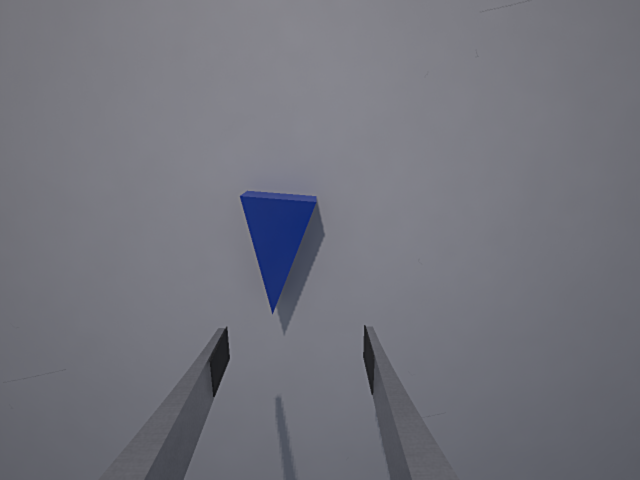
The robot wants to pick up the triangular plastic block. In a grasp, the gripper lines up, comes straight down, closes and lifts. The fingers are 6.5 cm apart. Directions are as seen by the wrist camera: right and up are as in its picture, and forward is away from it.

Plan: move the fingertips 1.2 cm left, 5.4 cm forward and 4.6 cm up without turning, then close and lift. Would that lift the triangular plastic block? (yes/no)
yes
